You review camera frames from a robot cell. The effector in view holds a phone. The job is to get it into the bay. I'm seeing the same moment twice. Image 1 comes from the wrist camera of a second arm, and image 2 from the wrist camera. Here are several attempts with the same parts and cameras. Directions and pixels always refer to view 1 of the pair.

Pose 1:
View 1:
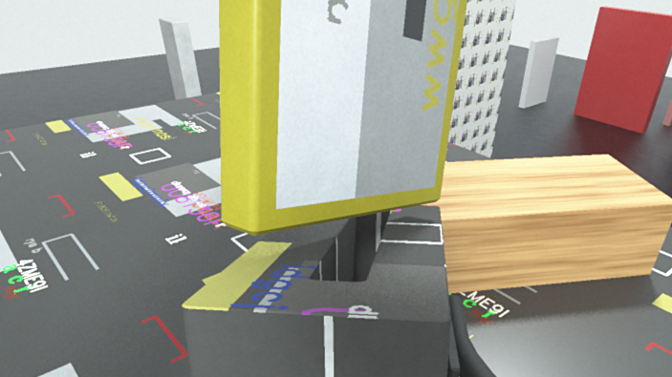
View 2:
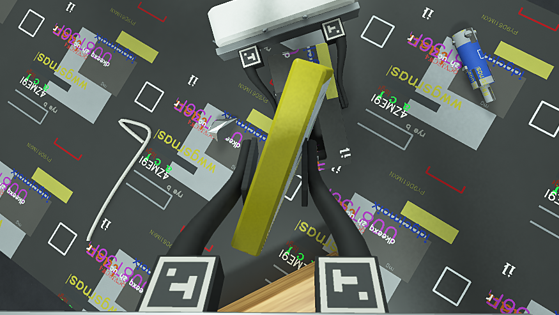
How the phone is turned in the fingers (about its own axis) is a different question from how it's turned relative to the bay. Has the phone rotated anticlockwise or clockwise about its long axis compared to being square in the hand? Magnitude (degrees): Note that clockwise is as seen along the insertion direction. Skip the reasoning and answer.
Clockwise, 19.6°
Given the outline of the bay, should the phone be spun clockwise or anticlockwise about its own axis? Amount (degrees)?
Anticlockwise, 32.6°
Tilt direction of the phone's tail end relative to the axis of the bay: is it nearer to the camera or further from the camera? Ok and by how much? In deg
Nearer, 0.5°
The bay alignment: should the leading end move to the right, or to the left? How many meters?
Right, 0.002 m
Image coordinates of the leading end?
[351, 211]
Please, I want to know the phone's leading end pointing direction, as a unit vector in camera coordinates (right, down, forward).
[-0.10, 0.94, 0.33]
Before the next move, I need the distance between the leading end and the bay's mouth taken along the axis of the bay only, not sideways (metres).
0.007 m

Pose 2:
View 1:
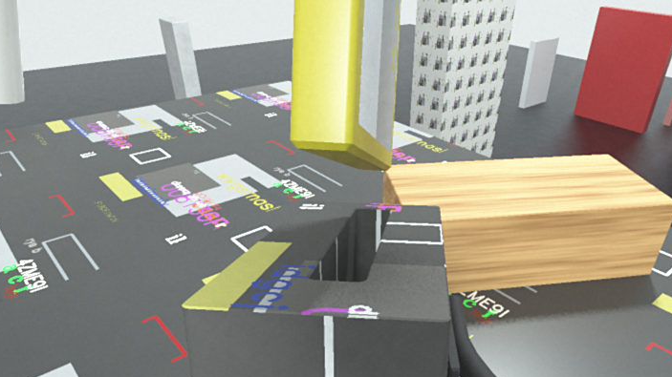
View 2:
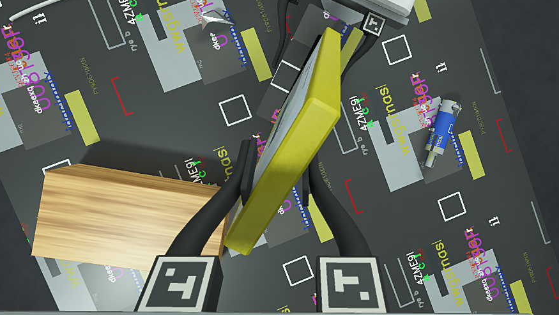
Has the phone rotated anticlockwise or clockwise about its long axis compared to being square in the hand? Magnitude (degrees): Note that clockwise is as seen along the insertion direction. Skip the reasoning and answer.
Clockwise, 28.4°
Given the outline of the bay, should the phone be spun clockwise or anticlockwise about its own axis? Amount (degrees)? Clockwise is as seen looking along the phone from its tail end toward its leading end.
Anticlockwise, 1.7°
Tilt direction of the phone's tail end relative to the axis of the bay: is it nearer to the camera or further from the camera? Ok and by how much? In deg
Further, 9.9°
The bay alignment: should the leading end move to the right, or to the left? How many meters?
Right, 0.001 m
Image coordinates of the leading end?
[354, 162]
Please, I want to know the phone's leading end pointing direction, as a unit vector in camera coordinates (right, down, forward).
[-0.06, 0.99, 0.16]
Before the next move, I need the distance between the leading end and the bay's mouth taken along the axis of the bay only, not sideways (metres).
0.019 m

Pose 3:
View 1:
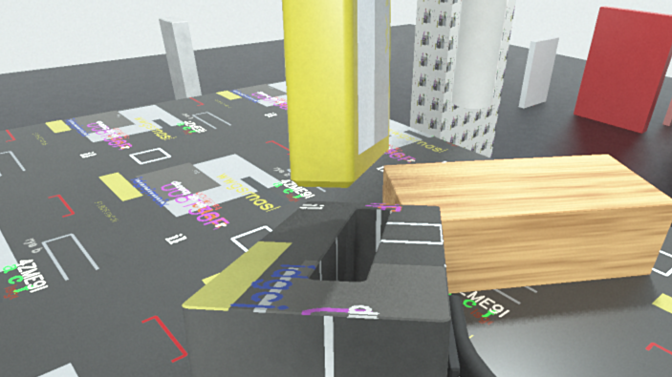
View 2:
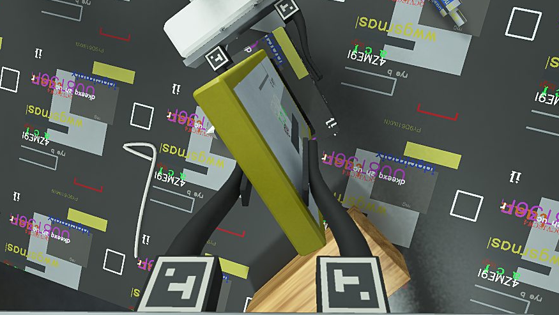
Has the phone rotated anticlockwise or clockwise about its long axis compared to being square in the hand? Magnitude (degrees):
Anticlockwise, 29.3°
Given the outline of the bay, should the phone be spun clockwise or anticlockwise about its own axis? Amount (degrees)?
Anticlockwise, 0.5°
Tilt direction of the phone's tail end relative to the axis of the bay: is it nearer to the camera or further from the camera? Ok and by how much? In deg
Further, 0.5°
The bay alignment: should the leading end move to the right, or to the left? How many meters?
Right, 0.002 m
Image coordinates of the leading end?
[353, 164]
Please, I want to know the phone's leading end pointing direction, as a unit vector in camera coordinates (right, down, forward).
[-0.01, 0.95, 0.32]
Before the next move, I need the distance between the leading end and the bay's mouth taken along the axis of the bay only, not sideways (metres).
0.019 m

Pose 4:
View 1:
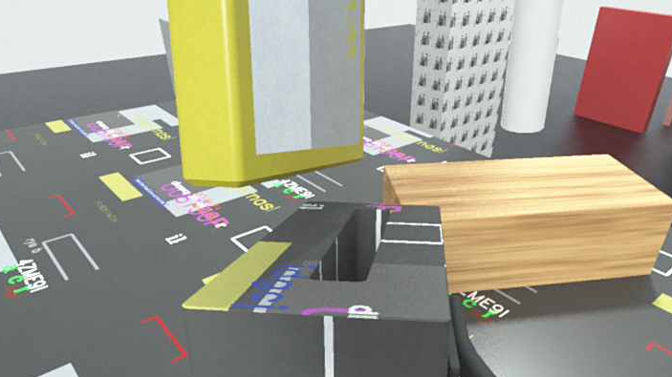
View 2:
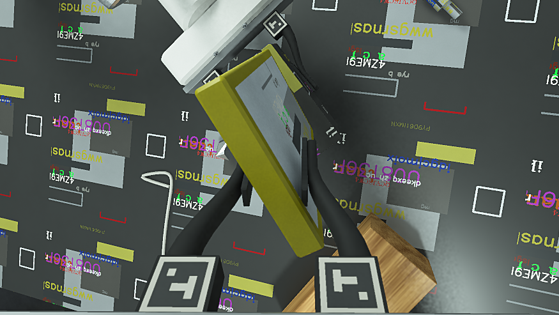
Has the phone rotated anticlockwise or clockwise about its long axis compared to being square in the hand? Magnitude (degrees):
Anticlockwise, 28.1°
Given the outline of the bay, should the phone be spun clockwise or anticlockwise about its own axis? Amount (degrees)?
Anticlockwise, 9.2°
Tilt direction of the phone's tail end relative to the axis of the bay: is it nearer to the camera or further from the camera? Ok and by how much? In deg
Further, 2.5°
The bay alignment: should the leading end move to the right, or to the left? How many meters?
Right, 0.014 m
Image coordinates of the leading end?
[298, 170]
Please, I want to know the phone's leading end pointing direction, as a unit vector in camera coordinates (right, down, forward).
[-0.02, 0.96, 0.29]
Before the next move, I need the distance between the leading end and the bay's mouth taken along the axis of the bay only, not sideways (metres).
0.018 m

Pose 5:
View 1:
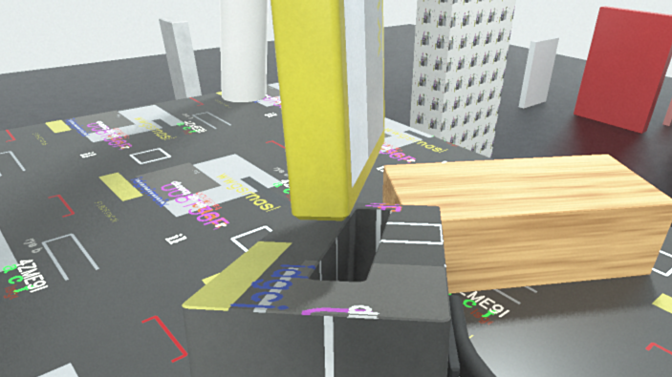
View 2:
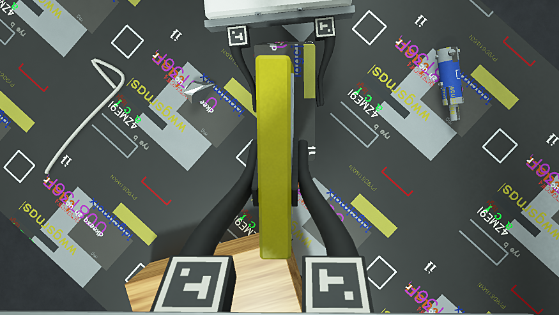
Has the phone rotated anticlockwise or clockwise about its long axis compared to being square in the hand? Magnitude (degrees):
Anticlockwise, 0.1°
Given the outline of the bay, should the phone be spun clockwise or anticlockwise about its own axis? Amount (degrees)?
Anticlockwise, 0.8°
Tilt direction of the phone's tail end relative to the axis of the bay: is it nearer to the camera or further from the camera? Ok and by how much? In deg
Nearer, 7.2°
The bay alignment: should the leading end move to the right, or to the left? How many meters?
Right, 0.002 m
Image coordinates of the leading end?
[349, 172]
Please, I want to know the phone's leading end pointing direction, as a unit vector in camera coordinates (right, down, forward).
[0.01, 0.89, 0.45]
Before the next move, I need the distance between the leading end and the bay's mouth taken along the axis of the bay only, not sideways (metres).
0.016 m
